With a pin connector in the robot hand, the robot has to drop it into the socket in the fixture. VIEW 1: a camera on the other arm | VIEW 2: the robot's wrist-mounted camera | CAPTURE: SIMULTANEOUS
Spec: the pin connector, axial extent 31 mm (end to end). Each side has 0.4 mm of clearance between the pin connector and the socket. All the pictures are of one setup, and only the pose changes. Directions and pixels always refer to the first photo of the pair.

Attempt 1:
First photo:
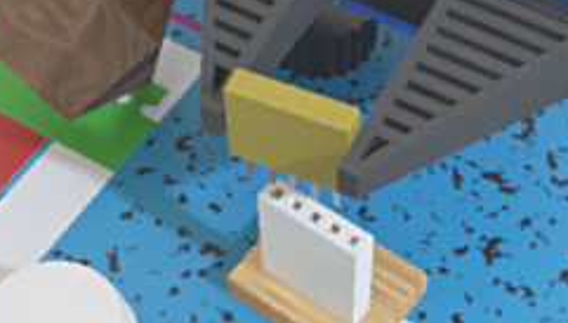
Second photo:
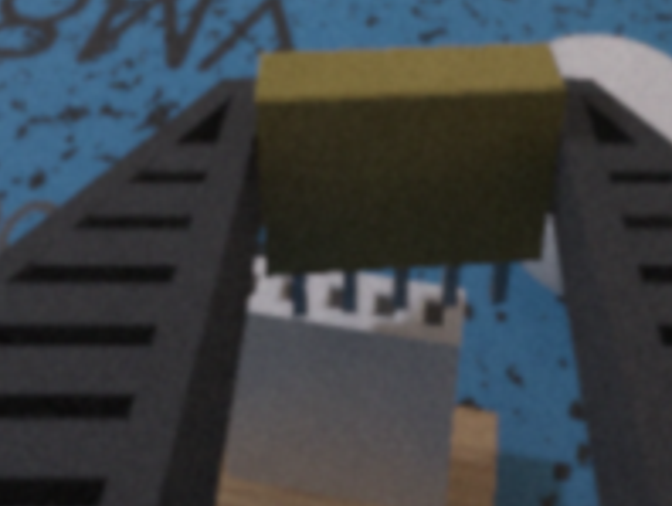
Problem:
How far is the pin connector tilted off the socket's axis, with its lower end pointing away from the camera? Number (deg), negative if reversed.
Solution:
0
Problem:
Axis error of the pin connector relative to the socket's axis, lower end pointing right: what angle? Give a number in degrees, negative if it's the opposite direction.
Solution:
0
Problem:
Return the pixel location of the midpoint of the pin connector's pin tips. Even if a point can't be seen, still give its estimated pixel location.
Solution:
[294, 188]
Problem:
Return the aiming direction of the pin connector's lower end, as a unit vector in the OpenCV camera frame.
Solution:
[-0.01, 0.53, 0.85]

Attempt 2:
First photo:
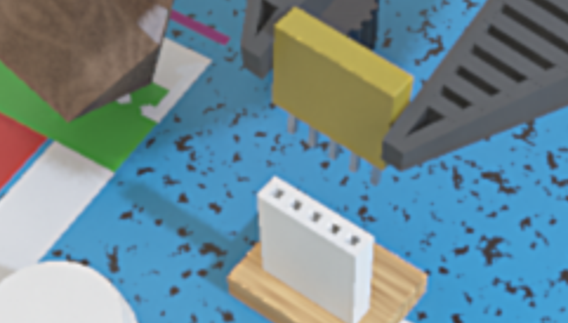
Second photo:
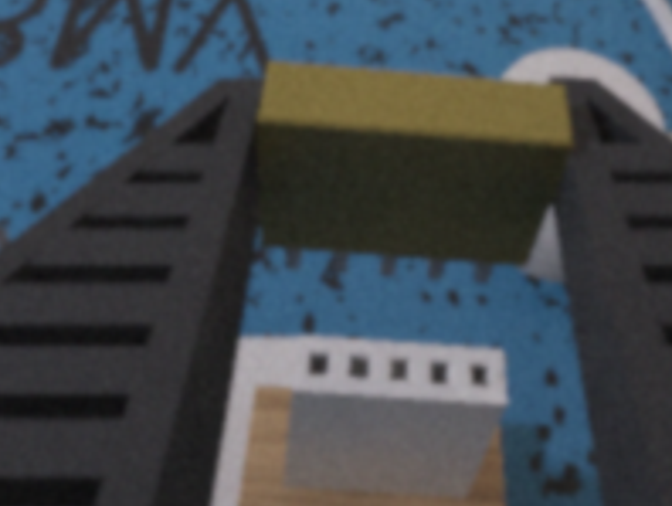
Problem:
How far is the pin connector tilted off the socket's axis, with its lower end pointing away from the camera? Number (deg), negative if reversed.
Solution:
-2
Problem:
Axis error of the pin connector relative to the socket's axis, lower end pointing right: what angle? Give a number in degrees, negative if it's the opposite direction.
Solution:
-3
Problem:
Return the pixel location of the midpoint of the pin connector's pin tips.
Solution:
[333, 156]
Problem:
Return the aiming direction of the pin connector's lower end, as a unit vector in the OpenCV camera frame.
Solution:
[-0.06, 0.55, 0.83]

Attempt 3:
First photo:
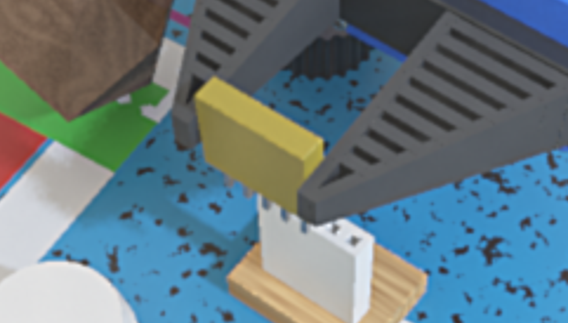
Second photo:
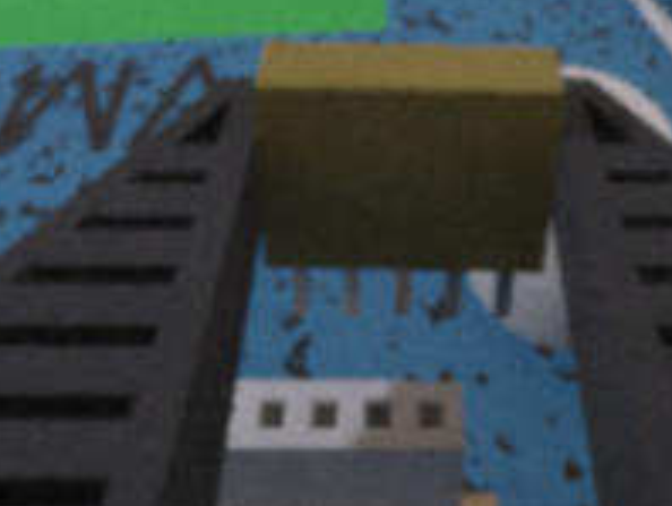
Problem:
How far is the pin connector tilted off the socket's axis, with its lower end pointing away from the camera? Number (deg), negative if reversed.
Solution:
0
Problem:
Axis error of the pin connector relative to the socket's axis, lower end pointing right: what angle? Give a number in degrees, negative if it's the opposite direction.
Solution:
1
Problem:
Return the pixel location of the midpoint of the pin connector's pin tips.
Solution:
[267, 207]
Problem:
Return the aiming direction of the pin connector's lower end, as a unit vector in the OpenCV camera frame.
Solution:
[0.02, 0.53, 0.85]

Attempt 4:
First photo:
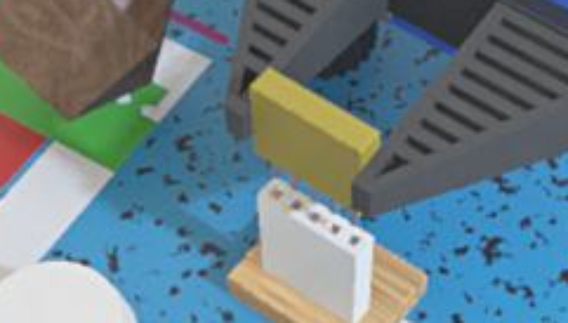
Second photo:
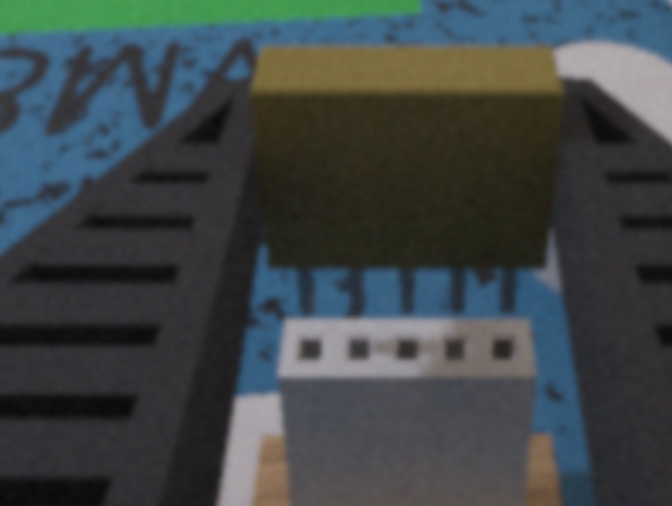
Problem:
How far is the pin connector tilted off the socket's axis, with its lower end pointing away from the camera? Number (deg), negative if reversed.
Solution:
0
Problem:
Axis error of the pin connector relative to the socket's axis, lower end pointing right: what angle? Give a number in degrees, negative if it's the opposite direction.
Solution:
0
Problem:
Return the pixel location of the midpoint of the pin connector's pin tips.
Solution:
[314, 199]
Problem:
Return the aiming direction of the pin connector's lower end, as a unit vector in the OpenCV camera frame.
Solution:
[-0.01, 0.53, 0.85]
